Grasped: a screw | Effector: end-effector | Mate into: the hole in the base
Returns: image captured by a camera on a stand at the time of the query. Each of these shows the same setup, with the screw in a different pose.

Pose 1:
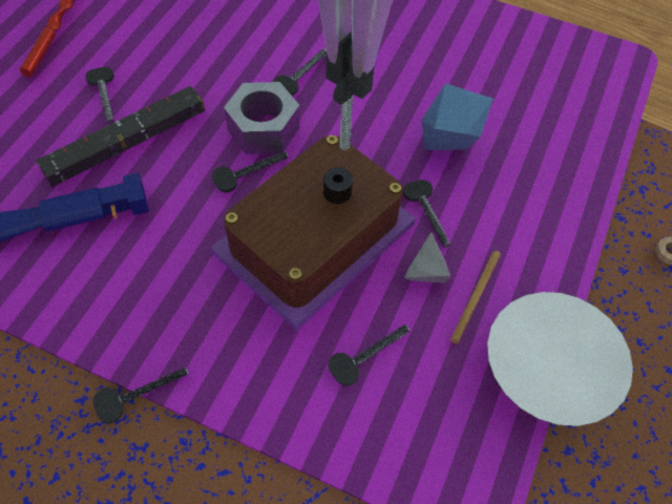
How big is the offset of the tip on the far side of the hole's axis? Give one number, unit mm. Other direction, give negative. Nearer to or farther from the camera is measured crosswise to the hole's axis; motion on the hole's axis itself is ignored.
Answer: 3.3
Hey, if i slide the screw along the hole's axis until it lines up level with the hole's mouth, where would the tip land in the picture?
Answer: (343, 173)
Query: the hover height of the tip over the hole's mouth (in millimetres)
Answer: 21.5 mm

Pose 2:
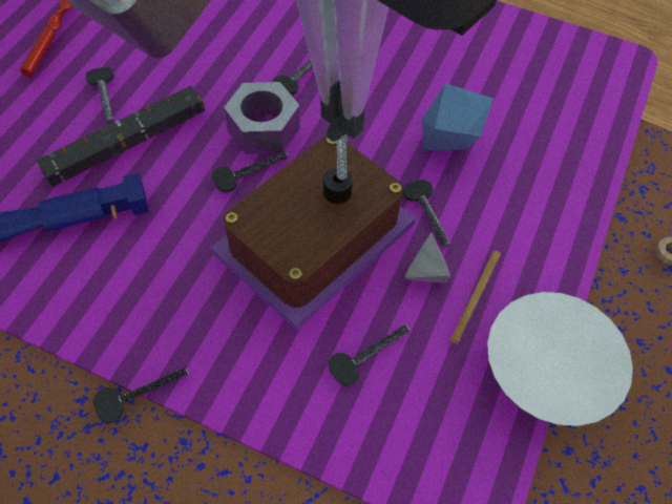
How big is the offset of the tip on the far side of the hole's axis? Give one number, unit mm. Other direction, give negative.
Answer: 1.2
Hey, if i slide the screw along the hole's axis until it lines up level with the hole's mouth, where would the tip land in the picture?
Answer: (341, 176)
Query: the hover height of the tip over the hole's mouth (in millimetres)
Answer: 0.9 mm

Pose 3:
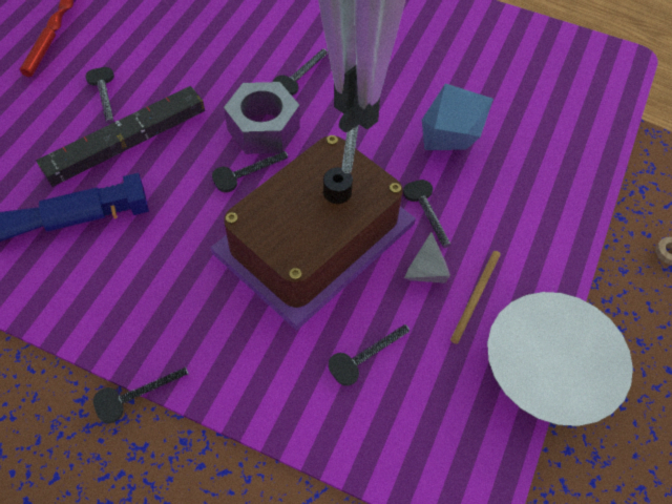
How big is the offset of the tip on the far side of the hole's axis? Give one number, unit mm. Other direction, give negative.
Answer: -3.3
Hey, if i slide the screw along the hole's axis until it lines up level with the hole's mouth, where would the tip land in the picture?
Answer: (345, 184)
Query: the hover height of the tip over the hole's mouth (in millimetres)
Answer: 11.9 mm

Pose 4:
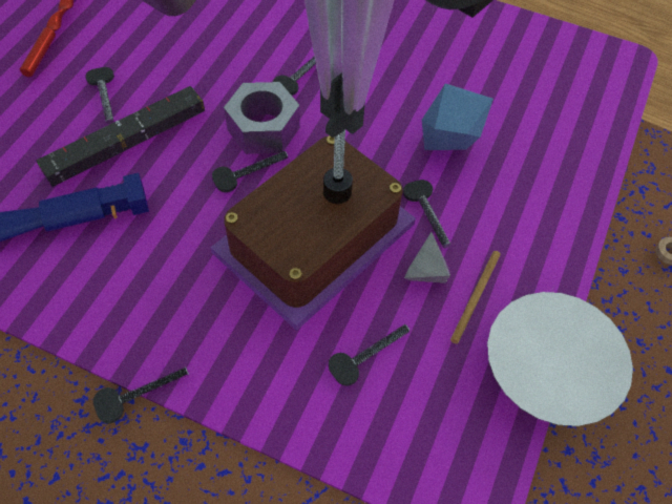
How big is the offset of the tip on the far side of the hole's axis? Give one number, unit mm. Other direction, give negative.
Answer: 0.0
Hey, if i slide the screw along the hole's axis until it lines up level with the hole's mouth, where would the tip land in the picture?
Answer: (338, 178)
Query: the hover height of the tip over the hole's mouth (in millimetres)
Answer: 2.8 mm

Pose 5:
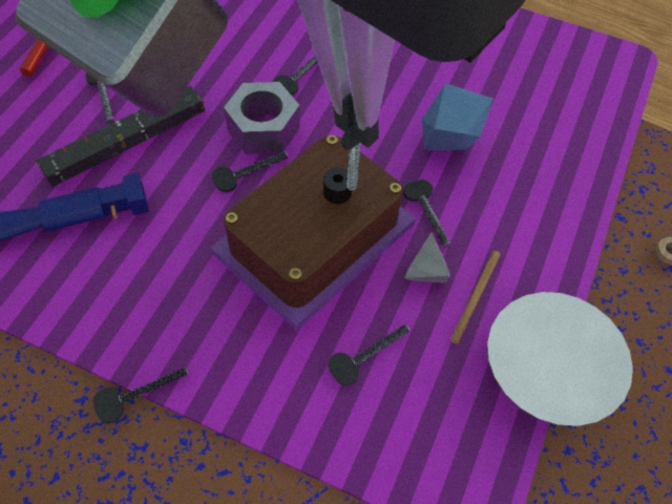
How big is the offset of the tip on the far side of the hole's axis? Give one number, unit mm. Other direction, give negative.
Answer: -6.2
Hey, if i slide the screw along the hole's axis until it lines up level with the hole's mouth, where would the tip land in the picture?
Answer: (351, 189)
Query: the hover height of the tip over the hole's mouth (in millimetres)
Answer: 2.1 mm
